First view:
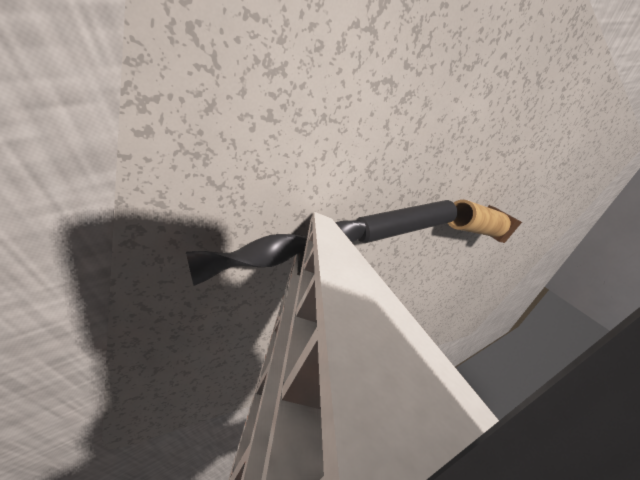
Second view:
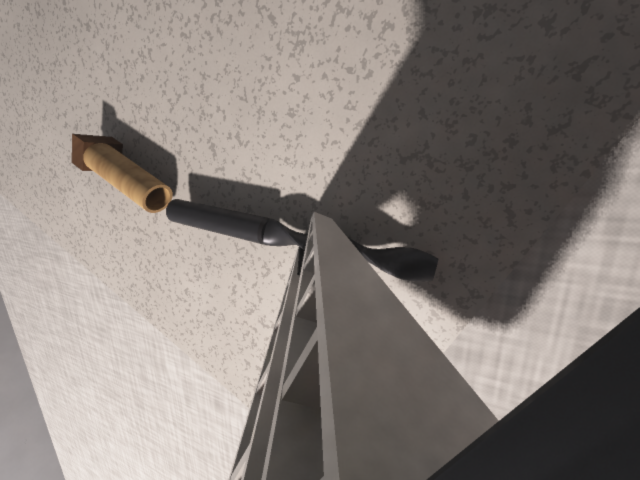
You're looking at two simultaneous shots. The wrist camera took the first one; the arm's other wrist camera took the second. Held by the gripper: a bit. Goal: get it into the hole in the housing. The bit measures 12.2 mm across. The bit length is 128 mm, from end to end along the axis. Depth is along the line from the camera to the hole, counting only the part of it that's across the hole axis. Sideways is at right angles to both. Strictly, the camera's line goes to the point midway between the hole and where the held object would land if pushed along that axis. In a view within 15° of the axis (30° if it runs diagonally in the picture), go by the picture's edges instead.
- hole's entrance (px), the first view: (460, 214)
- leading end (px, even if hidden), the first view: (448, 211)
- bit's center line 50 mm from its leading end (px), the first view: (373, 228)
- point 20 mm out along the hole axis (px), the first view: (441, 209)
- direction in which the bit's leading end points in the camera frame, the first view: [0.89, -0.20, 0.41]
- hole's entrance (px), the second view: (158, 199)
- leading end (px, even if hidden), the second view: (174, 210)
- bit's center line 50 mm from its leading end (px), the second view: (254, 228)
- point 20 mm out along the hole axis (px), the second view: (184, 218)
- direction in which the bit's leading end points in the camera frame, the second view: [-0.91, -0.20, 0.36]
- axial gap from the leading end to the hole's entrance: 12.0 mm
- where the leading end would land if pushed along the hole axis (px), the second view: (159, 199)
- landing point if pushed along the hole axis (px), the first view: (459, 214)
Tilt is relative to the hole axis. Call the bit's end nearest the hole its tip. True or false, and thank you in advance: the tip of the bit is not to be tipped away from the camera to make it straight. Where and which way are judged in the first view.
False
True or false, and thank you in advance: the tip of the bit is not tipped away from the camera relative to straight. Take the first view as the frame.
True
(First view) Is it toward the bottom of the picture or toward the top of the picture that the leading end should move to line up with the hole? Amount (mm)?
down, 0.2 mm
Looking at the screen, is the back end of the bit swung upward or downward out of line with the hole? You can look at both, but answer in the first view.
downward
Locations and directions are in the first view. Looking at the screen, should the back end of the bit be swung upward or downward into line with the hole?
upward
